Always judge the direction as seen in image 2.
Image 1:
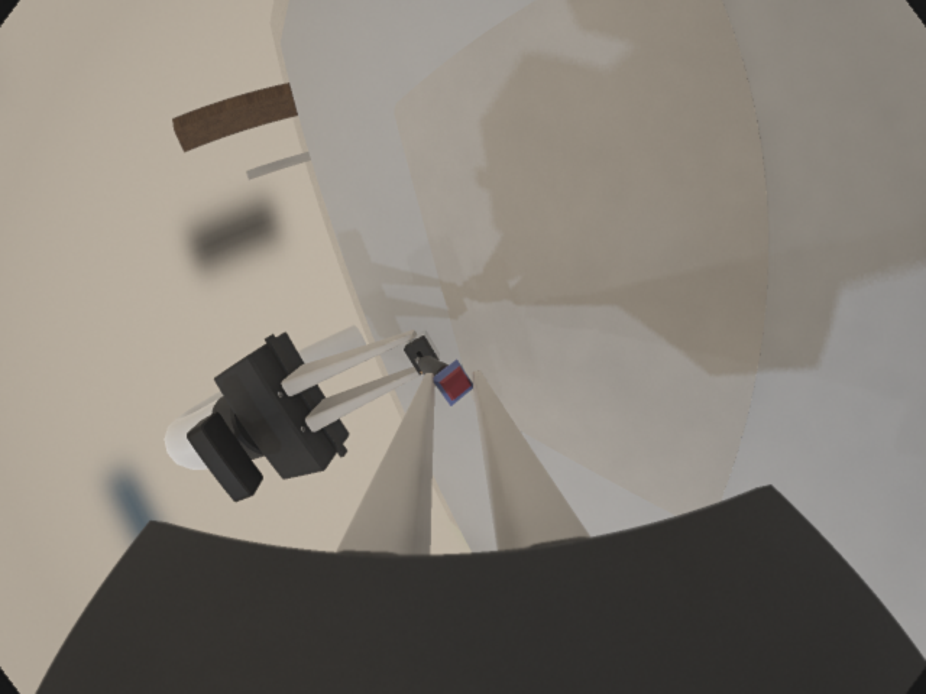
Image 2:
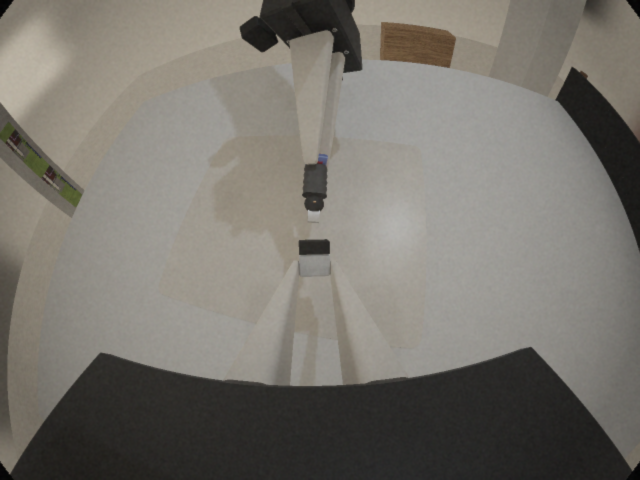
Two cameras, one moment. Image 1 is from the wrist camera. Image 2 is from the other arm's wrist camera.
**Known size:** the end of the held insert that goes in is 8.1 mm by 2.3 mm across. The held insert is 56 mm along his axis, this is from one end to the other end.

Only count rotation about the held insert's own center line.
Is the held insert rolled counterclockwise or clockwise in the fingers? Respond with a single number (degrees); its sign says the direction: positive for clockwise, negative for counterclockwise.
30

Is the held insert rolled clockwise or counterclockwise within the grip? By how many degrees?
30 deg clockwise
